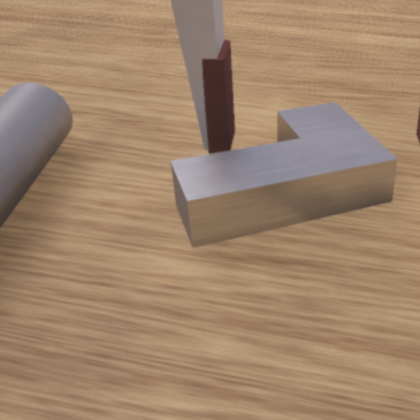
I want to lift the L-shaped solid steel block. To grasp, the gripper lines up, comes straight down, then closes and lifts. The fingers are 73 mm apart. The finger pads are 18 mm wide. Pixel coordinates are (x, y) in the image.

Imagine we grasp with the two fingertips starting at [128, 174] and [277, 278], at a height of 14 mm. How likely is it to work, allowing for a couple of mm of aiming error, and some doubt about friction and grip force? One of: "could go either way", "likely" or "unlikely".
could go either way
